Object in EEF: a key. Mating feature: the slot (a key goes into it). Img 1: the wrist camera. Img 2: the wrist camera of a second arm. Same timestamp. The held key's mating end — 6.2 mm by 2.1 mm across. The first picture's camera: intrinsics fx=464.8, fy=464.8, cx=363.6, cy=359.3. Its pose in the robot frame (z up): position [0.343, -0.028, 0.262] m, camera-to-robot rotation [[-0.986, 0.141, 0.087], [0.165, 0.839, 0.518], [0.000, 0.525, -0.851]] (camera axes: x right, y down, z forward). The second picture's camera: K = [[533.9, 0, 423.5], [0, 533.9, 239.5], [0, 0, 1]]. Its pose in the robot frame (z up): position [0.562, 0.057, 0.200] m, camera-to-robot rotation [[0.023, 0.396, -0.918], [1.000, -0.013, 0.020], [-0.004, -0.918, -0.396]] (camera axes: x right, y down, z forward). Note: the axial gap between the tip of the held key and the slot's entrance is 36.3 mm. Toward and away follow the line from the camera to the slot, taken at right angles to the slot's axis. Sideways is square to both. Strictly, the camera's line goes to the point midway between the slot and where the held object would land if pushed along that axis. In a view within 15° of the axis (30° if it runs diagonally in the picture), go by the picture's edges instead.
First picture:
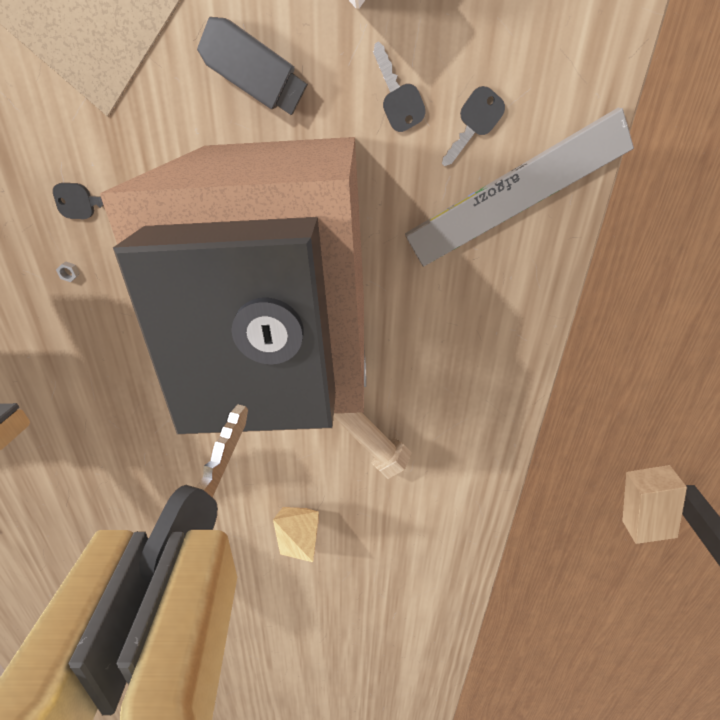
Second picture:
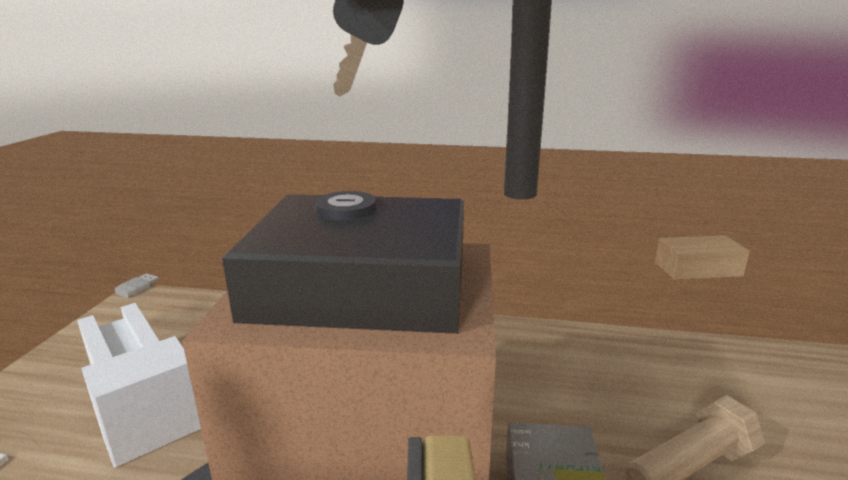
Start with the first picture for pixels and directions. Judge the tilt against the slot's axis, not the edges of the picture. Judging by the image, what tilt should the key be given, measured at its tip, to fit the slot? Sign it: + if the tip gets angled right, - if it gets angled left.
-5°

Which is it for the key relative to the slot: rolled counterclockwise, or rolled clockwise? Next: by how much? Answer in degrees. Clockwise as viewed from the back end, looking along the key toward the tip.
Clockwise, 3°

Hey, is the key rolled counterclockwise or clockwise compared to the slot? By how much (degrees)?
Clockwise, 3°

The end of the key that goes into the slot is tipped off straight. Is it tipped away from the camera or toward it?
toward

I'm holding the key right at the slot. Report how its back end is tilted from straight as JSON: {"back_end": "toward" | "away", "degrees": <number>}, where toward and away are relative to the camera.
{"back_end": "away", "degrees": 31}

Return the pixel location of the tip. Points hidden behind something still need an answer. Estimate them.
(242, 407)

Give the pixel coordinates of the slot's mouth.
(267, 334)

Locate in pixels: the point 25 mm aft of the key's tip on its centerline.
(194, 511)

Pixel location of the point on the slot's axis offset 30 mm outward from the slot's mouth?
(245, 392)

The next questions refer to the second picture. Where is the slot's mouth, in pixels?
(345, 200)

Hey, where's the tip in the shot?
(338, 94)

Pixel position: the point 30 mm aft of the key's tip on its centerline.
(367, 7)

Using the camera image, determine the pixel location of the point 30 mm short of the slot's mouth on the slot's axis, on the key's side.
(339, 114)

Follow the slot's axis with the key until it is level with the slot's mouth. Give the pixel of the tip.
(345, 199)

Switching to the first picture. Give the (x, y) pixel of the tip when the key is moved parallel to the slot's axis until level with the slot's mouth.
(269, 333)

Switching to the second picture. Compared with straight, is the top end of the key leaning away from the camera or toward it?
Toward

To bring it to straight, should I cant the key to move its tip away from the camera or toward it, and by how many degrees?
Tip toward the camera, 25°
